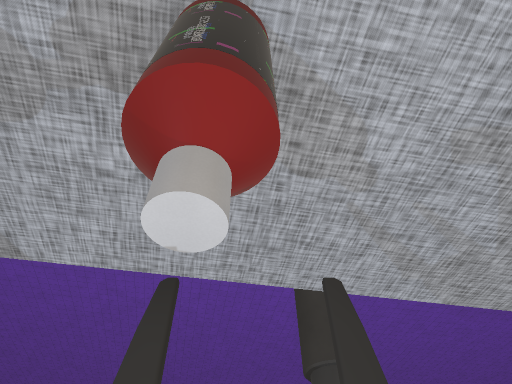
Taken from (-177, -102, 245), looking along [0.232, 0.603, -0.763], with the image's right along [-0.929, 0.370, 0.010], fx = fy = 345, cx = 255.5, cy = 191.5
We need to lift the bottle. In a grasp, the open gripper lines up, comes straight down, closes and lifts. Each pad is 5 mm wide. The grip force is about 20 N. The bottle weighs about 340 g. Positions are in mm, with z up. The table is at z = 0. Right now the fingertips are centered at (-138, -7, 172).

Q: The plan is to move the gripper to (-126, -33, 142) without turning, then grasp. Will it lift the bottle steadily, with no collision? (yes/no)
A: yes
